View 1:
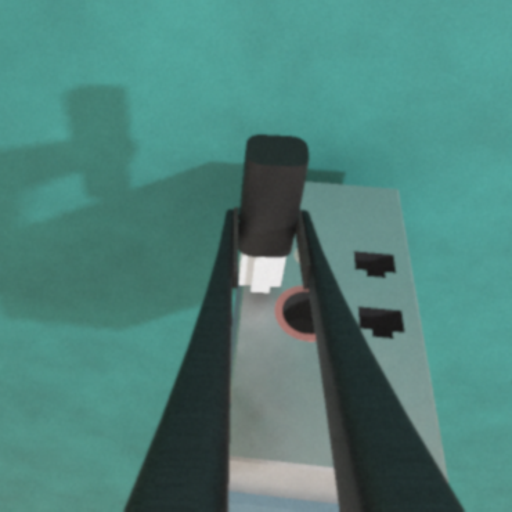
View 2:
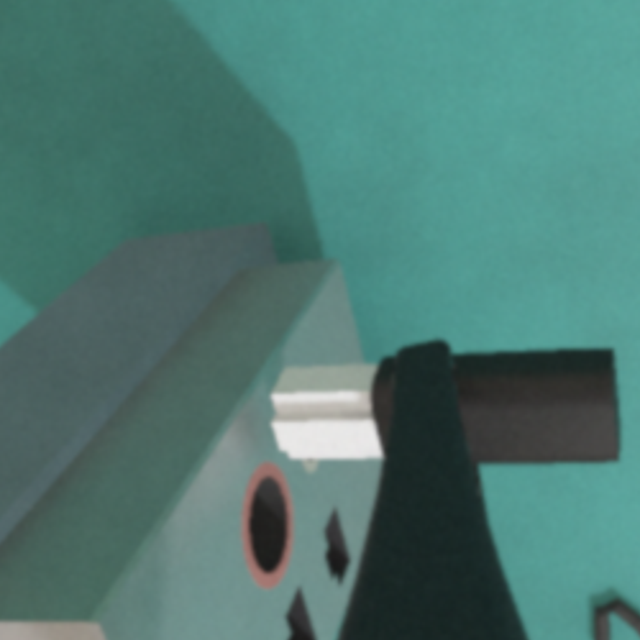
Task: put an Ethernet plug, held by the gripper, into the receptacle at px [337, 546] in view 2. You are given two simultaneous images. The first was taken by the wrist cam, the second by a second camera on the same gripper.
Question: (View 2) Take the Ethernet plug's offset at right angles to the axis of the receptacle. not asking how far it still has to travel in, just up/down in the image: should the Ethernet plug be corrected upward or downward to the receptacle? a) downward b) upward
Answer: a

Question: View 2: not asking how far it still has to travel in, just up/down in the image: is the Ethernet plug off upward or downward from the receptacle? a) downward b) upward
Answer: b

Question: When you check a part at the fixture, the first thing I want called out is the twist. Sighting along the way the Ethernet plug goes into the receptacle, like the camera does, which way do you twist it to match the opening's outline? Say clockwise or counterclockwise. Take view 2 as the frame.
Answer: clockwise

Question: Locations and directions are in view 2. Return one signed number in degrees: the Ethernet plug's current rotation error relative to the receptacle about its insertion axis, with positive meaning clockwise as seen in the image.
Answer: -5

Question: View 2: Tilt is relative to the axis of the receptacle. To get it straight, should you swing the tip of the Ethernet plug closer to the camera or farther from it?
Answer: farther

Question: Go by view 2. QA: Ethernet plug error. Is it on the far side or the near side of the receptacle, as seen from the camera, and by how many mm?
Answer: Near side, 30.1 mm

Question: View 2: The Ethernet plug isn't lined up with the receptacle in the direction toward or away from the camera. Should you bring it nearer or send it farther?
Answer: Farther

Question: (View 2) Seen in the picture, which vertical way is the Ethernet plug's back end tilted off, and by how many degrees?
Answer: Down, 2°

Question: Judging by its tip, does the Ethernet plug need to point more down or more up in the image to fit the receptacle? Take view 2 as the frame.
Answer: down
